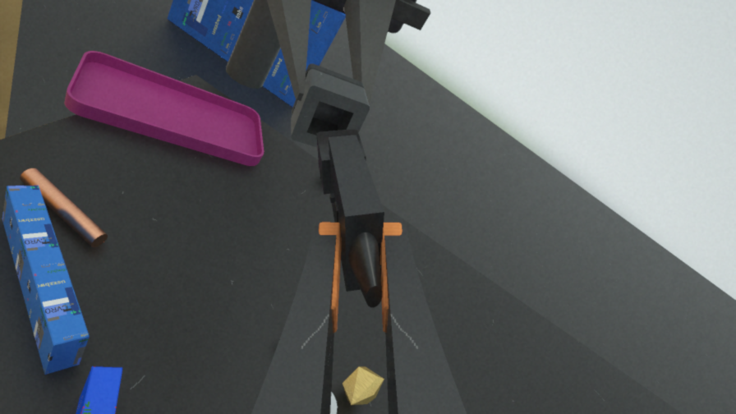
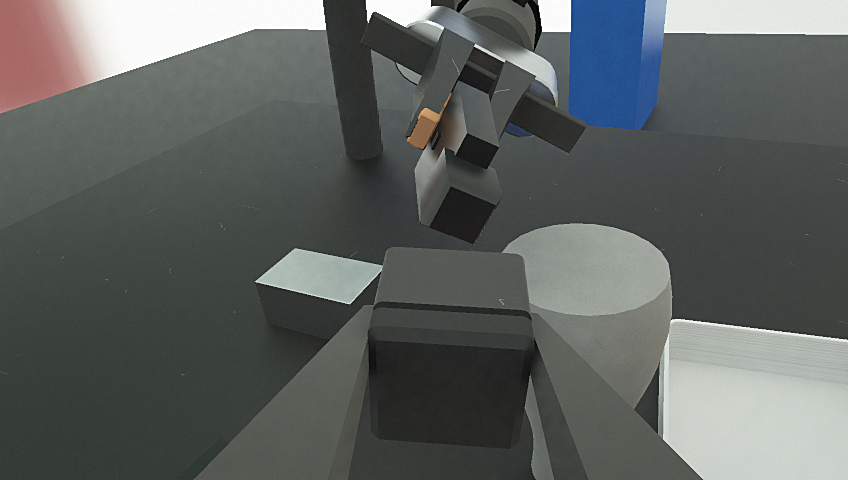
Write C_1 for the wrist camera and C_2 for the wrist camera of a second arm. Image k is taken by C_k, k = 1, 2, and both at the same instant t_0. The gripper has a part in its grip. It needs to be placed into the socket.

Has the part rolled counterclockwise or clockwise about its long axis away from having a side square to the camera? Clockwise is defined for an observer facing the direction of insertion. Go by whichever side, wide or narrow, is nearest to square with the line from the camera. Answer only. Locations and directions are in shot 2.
Counterclockwise

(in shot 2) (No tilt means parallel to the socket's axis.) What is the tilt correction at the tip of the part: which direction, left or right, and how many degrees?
Left, 4.8°

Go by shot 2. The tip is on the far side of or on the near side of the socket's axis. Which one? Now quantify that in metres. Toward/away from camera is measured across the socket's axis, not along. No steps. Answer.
Near side, 0.0054 m

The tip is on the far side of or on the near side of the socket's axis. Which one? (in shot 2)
Near side

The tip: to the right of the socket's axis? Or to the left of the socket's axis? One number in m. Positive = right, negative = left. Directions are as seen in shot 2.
0.0014

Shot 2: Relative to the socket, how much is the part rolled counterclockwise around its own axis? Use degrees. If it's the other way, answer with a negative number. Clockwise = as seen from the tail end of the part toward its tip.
23.5

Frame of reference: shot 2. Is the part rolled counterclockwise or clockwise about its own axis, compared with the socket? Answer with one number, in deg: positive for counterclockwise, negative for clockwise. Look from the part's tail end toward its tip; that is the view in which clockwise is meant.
23.5

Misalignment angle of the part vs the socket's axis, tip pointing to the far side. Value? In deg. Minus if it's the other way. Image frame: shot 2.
-1.5

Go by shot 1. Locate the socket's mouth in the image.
(330,122)

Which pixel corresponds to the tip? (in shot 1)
(336,143)

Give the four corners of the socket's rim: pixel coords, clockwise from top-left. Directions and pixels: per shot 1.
(319,101), (353,113), (340,143), (306,132)

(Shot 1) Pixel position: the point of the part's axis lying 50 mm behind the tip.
(361,246)

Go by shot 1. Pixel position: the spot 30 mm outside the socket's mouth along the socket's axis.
(335,163)

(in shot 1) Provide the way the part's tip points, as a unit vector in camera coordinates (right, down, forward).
[-0.20, -0.67, 0.72]

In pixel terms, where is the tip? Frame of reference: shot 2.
(462,216)

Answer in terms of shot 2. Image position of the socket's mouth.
(451,305)

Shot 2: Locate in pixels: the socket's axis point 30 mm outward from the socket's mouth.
(455,226)

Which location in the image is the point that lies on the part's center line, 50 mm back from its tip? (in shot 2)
(450,136)

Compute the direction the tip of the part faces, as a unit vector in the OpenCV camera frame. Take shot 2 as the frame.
[0.01, 0.51, -0.86]

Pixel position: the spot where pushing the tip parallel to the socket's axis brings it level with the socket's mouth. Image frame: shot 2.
(460,283)

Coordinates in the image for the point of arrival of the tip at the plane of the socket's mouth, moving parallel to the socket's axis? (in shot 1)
(331,110)

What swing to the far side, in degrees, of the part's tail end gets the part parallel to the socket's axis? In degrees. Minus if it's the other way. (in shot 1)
-3.6

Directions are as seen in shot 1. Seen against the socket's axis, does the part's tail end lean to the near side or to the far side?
Far side
